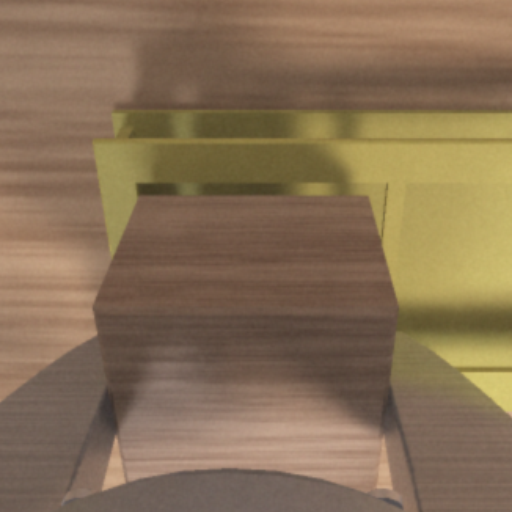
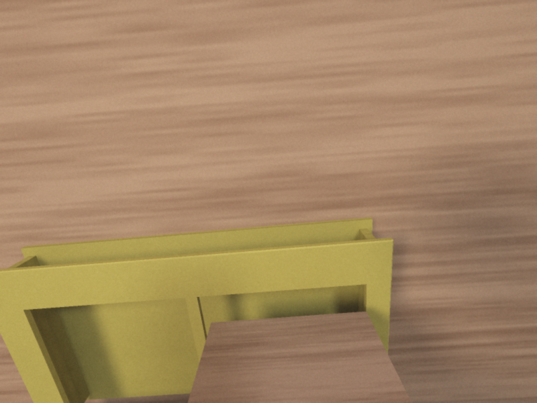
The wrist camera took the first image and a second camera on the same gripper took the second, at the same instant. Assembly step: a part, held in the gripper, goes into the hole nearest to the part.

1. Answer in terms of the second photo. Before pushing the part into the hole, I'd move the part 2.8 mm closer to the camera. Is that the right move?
Yes. It's already straight, so go ahead.
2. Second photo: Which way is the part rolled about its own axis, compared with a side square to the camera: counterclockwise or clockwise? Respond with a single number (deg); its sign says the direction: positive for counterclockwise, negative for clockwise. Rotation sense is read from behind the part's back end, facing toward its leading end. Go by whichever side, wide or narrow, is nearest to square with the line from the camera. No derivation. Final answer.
0
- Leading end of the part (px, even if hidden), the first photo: x=256, y=286
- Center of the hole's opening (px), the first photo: x=263, y=286
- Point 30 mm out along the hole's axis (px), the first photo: x=260, y=372
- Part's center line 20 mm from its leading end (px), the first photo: x=253, y=342
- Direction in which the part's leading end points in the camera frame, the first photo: [0.00, -0.51, 0.86]
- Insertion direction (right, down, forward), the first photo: [0.00, -0.51, 0.86]
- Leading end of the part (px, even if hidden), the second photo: x=292, y=373
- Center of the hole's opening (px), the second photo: x=287, y=357
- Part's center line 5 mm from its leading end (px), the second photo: x=294, y=387
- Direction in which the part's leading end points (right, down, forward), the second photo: [0.01, -0.30, 0.96]
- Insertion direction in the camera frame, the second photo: [0.01, -0.30, 0.96]
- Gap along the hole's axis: 4.2 mm
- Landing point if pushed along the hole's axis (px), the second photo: x=292, y=362
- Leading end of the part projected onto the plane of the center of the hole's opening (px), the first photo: x=256, y=276
